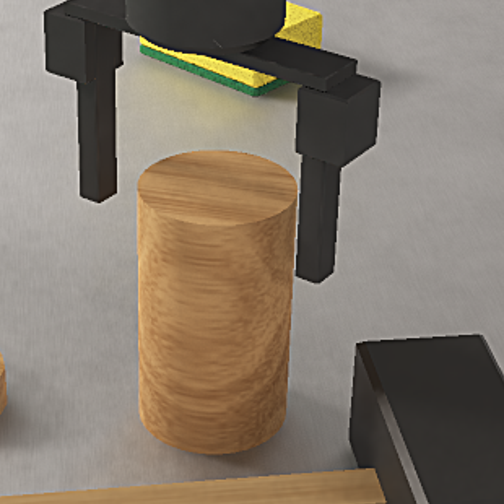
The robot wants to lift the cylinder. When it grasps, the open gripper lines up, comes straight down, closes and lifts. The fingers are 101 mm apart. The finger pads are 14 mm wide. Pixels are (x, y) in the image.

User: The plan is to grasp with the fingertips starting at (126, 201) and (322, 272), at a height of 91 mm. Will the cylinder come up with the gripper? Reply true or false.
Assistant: true
